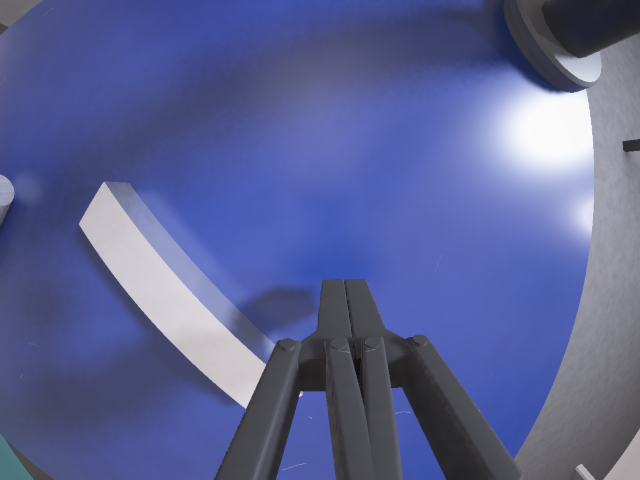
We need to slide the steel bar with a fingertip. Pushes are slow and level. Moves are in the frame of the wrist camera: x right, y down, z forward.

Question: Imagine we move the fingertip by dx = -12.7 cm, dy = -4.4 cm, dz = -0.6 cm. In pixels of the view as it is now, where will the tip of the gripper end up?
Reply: (105, 203)

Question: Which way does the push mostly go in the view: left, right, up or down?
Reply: left

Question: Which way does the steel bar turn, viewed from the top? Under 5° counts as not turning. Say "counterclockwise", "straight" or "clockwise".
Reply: counterclockwise
